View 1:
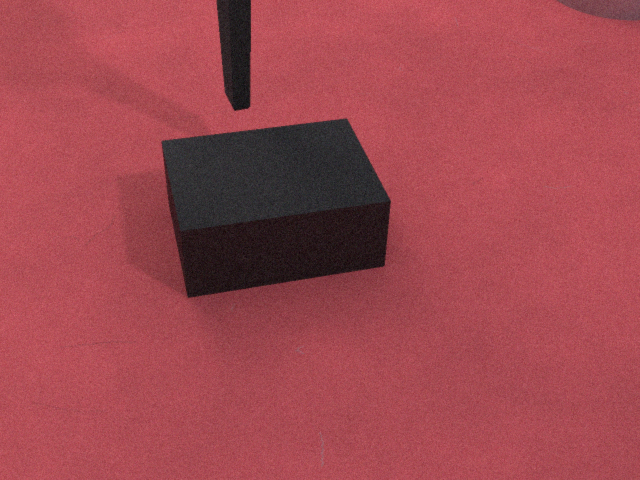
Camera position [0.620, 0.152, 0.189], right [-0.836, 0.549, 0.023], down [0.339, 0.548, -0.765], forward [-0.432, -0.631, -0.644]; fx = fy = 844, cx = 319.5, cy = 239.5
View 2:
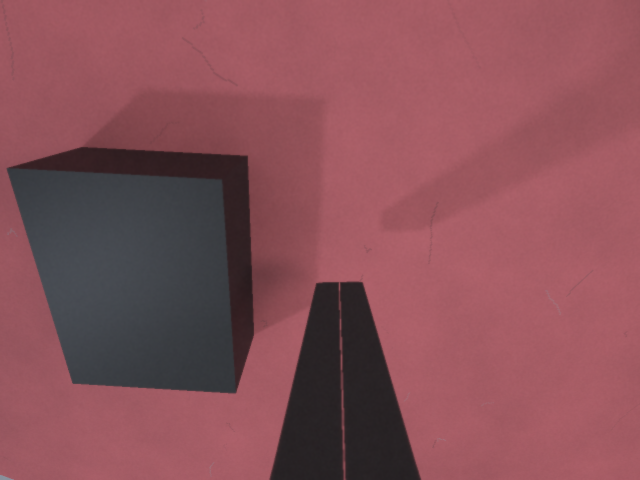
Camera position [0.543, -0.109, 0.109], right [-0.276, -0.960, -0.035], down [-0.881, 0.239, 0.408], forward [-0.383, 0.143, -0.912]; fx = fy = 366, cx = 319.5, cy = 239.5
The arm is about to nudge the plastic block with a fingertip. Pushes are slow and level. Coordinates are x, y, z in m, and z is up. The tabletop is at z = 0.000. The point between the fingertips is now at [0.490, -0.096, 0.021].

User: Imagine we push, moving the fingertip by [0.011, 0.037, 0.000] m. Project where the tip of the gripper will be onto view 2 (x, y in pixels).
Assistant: [200, 285]

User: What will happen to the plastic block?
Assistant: It slides along with almost no turn.
